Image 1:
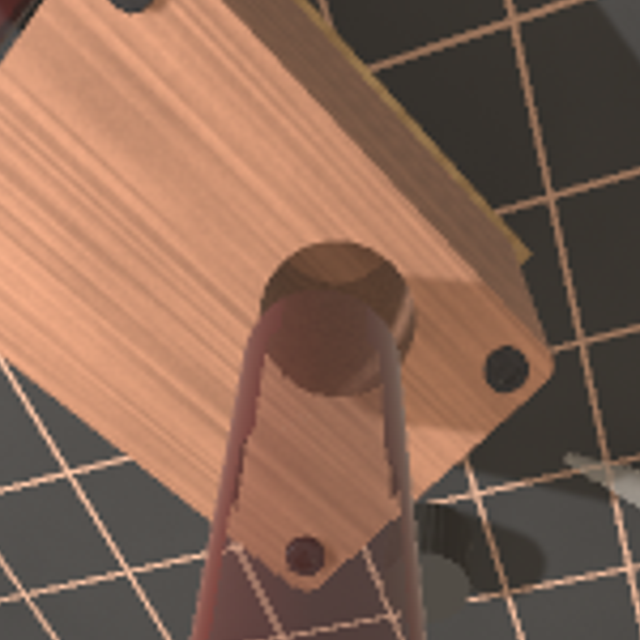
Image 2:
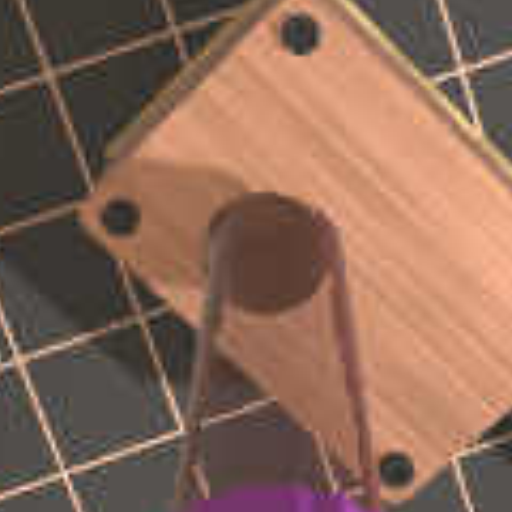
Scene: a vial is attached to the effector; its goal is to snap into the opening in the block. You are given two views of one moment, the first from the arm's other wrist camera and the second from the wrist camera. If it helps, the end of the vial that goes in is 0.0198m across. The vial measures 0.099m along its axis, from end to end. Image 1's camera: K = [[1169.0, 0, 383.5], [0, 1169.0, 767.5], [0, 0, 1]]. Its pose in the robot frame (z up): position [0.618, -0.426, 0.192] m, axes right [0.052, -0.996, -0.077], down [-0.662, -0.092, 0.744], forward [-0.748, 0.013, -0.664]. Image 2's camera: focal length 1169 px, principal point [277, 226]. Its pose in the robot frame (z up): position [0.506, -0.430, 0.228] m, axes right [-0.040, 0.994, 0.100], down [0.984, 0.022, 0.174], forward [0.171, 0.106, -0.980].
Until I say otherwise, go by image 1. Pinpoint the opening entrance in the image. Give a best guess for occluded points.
[337, 322]
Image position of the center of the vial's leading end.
[321, 367]
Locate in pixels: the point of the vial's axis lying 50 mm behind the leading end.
[313, 565]
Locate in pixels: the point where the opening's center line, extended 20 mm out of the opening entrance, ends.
[338, 386]
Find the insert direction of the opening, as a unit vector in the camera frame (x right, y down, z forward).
[-0.04, -0.66, 0.75]
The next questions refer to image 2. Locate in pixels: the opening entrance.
[264, 254]
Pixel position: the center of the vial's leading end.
[277, 256]
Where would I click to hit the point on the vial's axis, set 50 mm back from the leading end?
[277, 413]
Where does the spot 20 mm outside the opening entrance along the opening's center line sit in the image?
[261, 298]
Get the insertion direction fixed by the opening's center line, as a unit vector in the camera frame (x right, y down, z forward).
[0.01, -0.29, 0.96]
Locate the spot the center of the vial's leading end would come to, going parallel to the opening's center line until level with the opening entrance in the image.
[278, 239]
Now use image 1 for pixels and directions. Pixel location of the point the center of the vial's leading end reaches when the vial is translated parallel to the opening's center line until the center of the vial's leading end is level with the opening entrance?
[322, 341]
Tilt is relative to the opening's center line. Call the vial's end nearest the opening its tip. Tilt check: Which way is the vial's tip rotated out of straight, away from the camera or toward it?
The tip is rotated 2° away from the camera.
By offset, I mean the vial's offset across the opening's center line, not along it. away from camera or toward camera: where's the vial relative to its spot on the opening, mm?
away from camera, 2.5 mm
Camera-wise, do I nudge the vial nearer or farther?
nearer
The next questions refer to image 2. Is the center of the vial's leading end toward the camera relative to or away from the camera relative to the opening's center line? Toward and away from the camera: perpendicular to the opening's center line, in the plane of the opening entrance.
toward
